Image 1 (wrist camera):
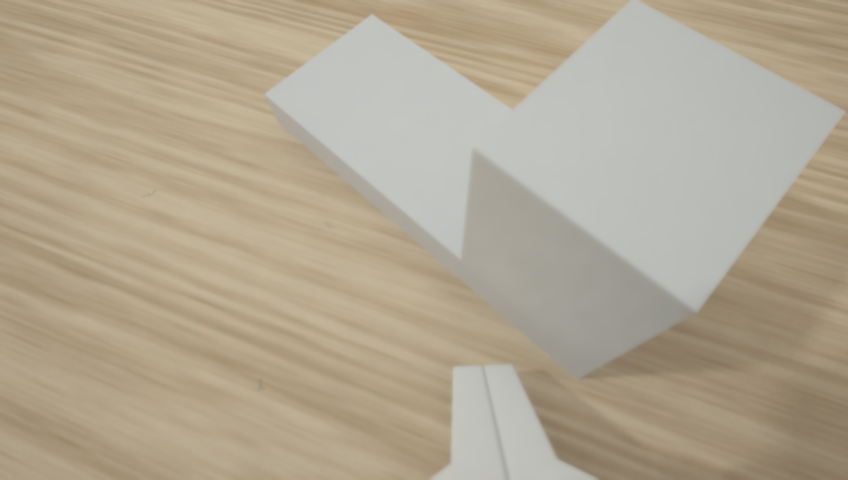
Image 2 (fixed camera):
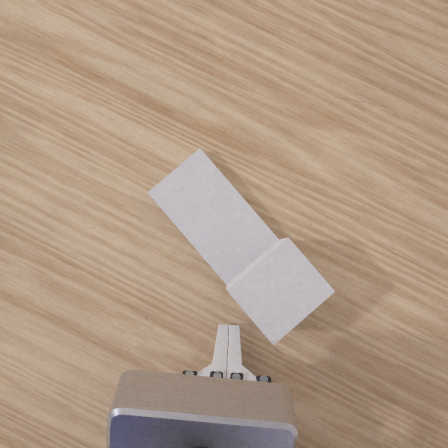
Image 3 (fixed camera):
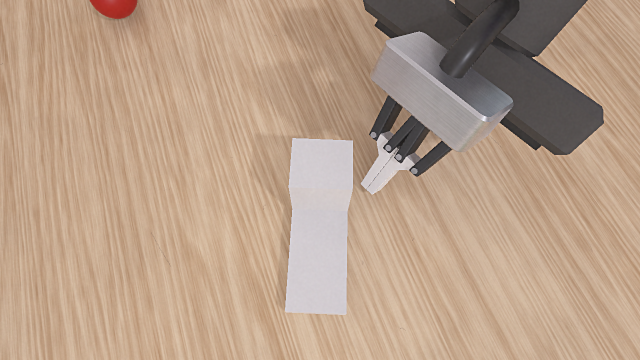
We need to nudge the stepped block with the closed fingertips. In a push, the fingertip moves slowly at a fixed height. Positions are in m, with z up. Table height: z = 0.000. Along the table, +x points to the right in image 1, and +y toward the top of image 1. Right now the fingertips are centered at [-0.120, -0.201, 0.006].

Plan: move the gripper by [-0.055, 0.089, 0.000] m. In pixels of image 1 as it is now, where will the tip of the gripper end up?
[286, 89]

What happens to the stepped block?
It slides, and turns clockwise by about 10° (seen from above).
